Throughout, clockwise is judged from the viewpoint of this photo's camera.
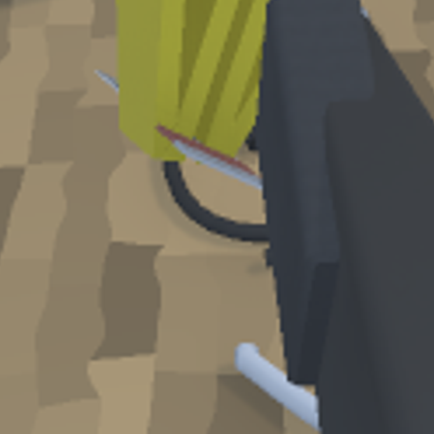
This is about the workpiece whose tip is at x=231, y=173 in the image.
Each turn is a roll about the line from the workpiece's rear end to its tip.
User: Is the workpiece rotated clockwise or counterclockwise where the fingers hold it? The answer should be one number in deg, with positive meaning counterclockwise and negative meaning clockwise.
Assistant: -15.9
